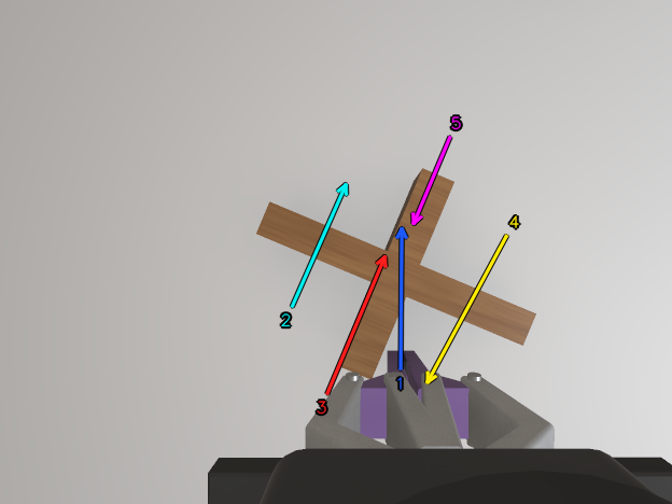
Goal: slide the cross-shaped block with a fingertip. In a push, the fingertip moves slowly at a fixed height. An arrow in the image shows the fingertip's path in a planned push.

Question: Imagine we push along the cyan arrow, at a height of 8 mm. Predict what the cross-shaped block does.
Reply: It slides, and turns clockwise by about 40° (seen from above).
